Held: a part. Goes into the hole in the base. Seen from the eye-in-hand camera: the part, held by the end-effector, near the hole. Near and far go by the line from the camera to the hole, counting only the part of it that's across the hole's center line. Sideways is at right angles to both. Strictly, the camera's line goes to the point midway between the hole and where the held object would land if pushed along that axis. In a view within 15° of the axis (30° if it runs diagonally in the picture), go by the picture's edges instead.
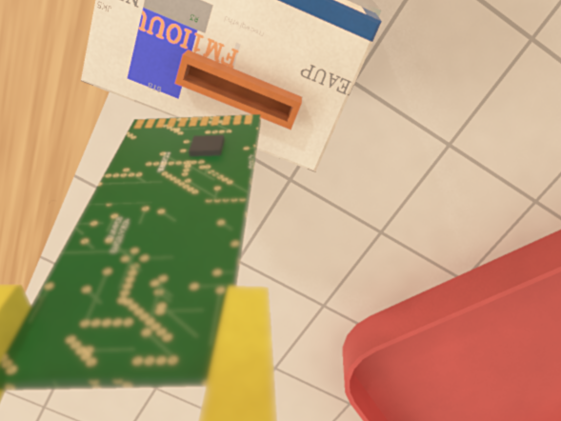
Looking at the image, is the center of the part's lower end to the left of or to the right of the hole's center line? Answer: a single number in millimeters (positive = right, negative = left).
-5
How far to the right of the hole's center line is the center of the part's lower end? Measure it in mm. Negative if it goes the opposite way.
-5
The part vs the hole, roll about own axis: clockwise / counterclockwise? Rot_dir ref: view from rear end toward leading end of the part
Counterclockwise
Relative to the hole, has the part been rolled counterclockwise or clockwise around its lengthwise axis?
Counterclockwise
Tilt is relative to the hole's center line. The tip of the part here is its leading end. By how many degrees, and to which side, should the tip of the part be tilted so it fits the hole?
5° to the right
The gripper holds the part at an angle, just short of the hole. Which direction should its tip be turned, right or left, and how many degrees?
Right, 5 degrees
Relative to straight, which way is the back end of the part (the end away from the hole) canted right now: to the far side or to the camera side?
Far side
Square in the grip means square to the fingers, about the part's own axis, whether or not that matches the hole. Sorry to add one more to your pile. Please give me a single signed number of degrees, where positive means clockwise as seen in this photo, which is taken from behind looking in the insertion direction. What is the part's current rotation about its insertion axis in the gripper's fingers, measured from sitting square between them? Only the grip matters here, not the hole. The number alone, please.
-2
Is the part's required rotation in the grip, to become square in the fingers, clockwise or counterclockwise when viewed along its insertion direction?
Clockwise
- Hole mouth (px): (238, 93)
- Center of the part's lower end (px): (197, 120)
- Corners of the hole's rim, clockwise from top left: (187, 63), (293, 107), (287, 121), (182, 79)
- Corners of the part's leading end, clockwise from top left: (134, 118), (260, 113), (261, 121), (136, 126)
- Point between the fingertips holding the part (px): (129, 301)
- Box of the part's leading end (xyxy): [134, 113, 261, 126]
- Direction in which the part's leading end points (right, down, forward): [0.01, -0.65, 0.76]
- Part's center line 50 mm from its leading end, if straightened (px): (114, 253)
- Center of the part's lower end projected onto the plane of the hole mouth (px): (220, 84)
